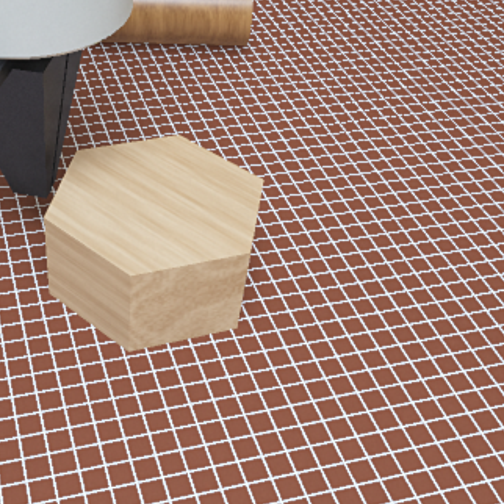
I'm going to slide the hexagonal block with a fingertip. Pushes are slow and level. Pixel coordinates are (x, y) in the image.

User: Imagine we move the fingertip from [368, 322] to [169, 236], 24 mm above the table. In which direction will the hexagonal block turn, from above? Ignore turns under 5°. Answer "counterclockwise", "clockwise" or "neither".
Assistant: neither
